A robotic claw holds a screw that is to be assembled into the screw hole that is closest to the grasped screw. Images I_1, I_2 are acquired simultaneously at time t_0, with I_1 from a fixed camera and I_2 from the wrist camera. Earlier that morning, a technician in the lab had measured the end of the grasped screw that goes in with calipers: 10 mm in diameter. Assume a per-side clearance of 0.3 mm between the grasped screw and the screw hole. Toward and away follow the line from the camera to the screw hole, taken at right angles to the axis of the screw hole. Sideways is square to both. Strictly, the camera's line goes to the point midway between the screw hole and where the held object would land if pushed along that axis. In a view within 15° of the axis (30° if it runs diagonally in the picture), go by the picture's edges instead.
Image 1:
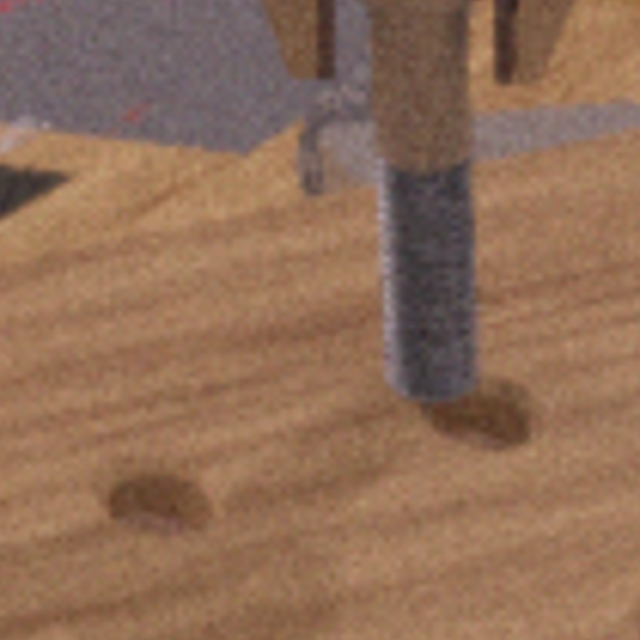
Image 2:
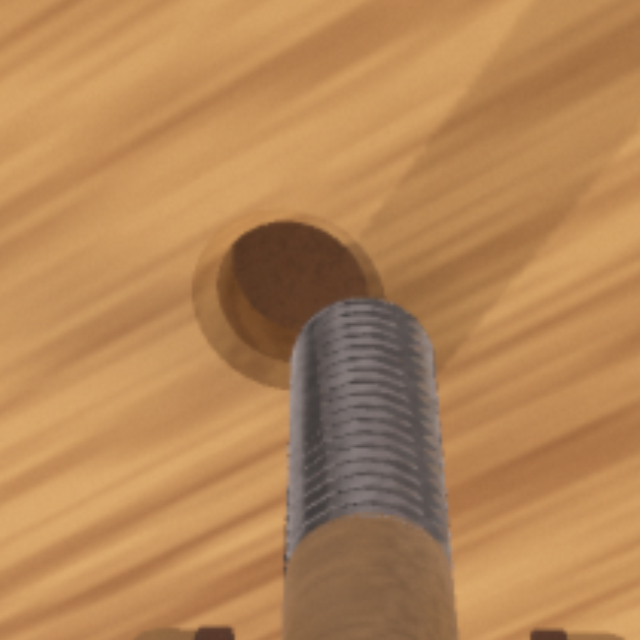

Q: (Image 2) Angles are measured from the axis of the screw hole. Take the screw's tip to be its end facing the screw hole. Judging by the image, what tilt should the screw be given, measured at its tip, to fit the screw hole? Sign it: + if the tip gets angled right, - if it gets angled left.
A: 9.5°

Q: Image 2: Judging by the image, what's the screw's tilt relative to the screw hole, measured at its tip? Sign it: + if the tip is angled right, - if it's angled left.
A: -9.5°

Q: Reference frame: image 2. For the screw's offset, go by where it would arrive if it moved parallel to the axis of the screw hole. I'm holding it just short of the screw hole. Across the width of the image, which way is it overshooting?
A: To the right.

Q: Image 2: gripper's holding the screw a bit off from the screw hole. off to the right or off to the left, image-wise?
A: to the right

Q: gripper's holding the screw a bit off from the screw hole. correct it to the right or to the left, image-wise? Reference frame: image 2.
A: to the left

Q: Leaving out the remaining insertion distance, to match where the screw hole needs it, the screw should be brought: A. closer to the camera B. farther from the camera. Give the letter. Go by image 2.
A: A

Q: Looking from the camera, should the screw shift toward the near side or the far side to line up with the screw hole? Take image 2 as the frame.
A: Near side

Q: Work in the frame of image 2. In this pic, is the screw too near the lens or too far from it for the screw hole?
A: Too far
